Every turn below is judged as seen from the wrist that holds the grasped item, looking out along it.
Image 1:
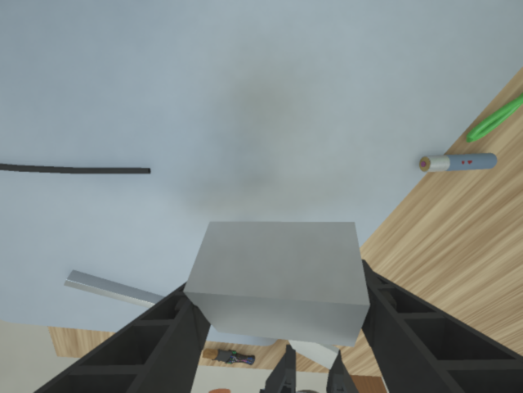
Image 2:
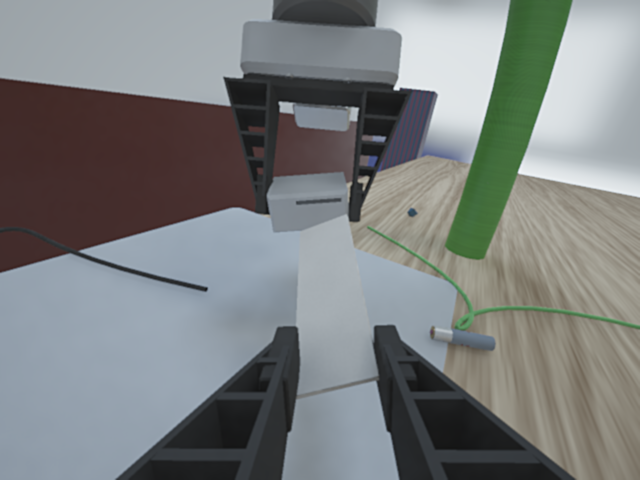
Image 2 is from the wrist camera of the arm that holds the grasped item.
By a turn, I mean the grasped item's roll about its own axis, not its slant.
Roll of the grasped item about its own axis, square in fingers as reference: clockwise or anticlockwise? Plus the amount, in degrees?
Anticlockwise, 20°
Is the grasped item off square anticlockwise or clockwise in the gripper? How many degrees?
Anticlockwise, 20°
